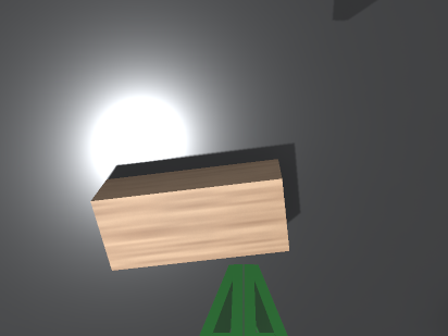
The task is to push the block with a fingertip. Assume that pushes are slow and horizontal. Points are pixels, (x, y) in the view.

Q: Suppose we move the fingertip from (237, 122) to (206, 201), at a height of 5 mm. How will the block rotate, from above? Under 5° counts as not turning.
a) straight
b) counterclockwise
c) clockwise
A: c
